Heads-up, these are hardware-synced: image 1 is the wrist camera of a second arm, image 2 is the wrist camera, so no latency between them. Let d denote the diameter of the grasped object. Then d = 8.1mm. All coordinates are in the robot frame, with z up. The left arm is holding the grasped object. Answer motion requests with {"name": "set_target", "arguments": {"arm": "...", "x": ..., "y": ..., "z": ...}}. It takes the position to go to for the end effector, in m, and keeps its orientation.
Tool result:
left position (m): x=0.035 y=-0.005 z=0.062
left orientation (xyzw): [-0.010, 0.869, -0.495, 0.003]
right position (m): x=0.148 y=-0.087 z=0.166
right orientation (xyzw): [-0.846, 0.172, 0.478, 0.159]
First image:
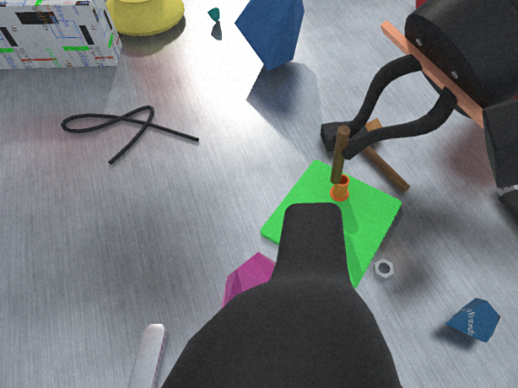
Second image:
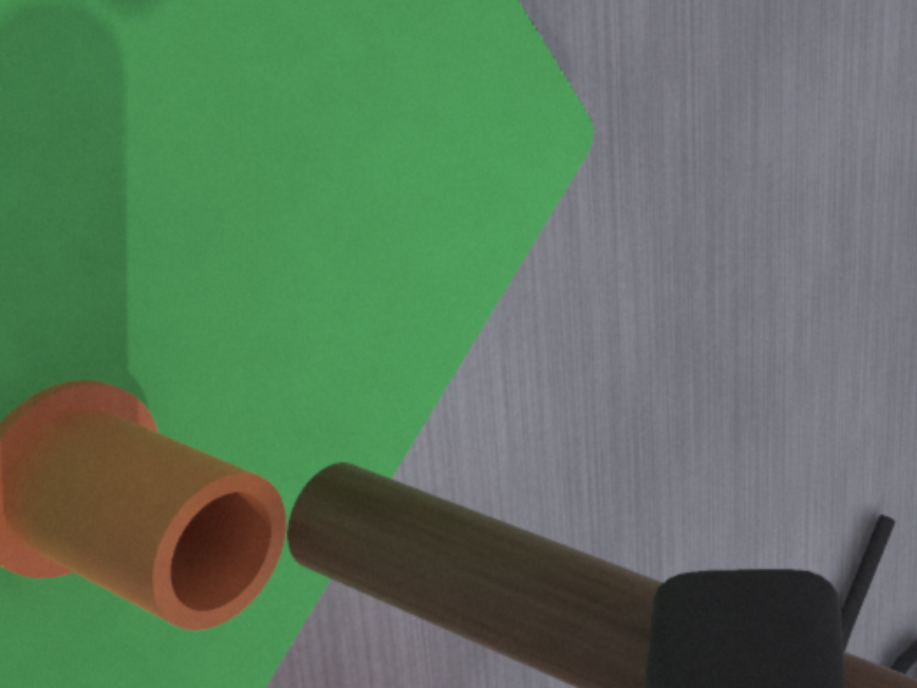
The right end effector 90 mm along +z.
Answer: {"name": "set_target", "arguments": {"arm": "right", "x": 0.148, "y": -0.087, "z": 0.256}}
